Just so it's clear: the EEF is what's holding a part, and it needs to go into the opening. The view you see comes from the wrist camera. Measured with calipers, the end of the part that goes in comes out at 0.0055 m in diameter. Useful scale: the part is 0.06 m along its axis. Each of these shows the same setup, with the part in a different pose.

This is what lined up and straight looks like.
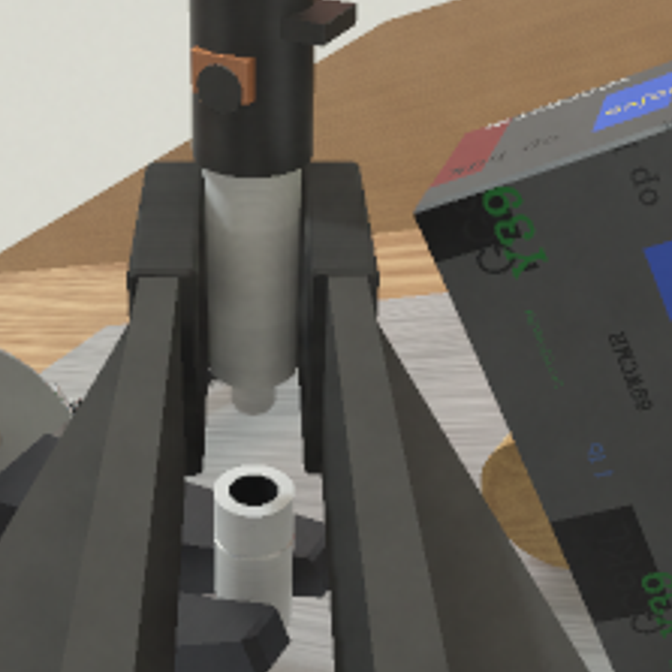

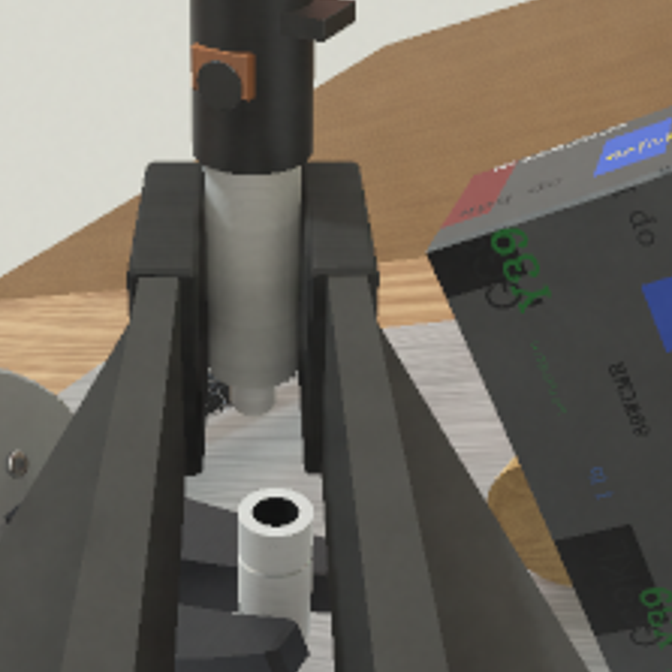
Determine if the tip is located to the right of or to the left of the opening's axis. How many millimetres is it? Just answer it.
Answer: 3 mm left
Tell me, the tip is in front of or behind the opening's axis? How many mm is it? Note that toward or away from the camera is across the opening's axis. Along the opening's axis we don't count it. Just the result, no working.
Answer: 7 mm in front
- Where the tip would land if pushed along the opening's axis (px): [254, 544]

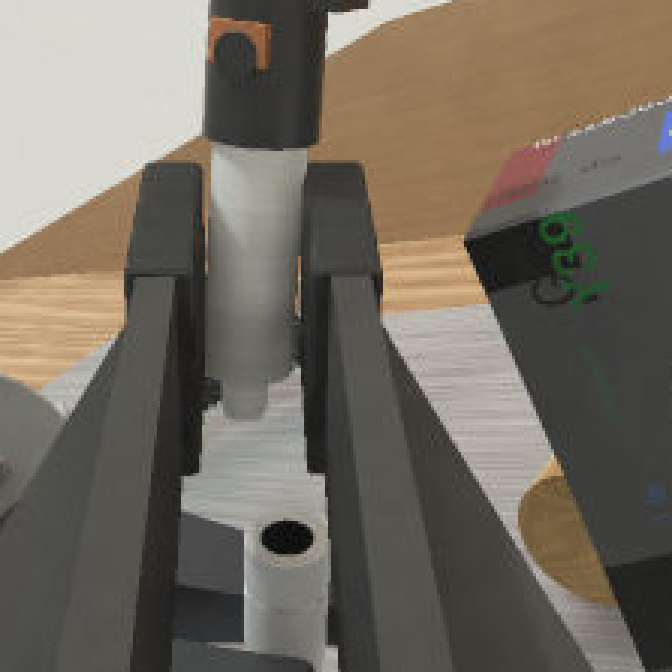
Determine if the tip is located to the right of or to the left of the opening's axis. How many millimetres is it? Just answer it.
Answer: 5 mm left
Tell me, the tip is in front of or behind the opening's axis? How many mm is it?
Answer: 9 mm behind
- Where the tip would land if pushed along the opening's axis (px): [244, 490]

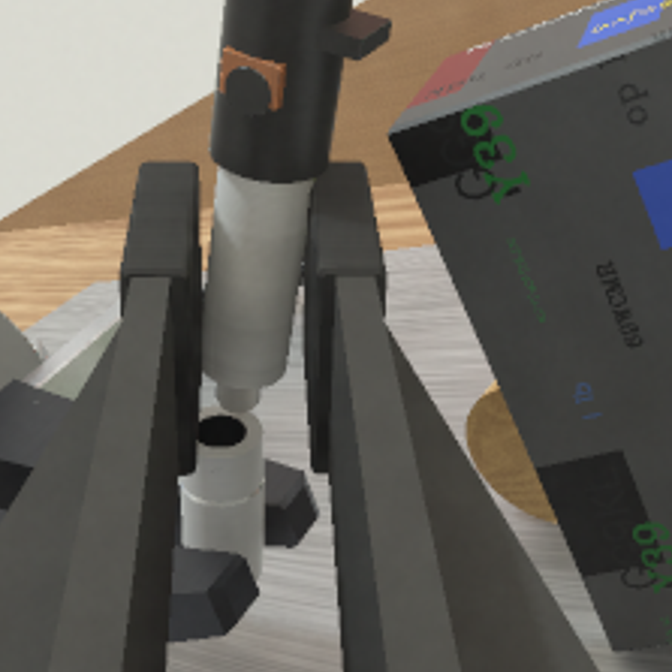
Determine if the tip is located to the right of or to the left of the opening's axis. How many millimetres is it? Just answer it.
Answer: 2 mm right
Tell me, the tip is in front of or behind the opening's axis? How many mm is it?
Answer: 3 mm behind
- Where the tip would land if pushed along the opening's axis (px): [237, 414]

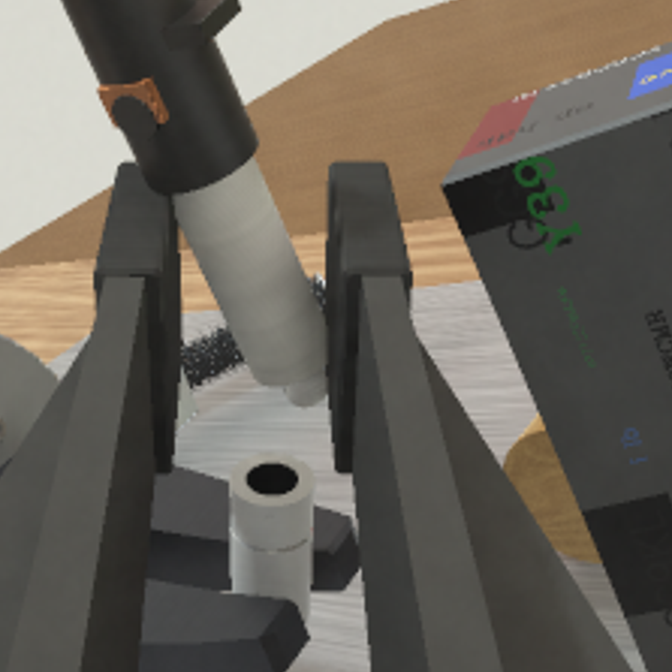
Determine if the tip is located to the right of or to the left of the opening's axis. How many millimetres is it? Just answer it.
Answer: 5 mm right
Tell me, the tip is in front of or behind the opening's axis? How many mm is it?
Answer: 6 mm behind
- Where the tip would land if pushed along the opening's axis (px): [309, 451]

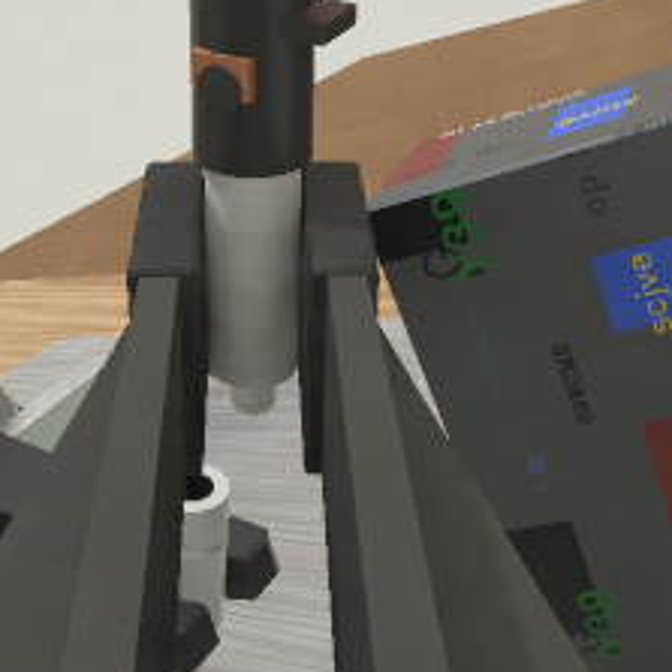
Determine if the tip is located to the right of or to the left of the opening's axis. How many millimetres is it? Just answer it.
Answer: 7 mm right
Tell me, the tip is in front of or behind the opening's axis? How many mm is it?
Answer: 0 mm
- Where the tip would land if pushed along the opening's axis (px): [248, 486]

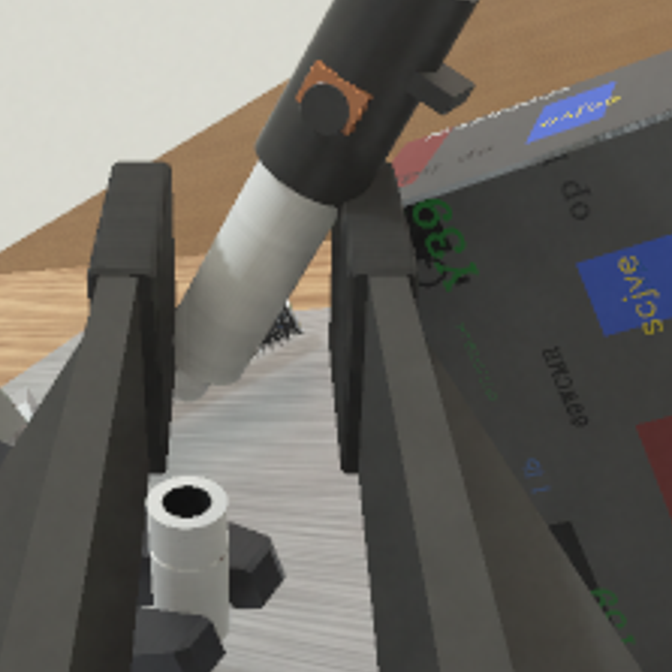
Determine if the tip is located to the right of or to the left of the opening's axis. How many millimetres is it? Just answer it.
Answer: 0 mm
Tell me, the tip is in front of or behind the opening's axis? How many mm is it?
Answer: 2 mm behind
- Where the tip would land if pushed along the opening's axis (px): [186, 489]

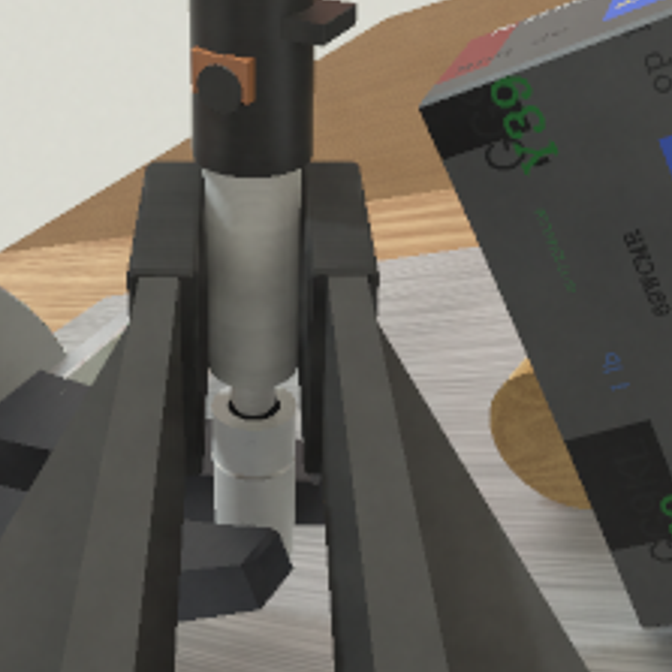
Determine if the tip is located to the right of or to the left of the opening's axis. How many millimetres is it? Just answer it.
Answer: 0 mm
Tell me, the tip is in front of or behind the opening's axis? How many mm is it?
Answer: 0 mm
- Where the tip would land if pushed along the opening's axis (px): [253, 405]
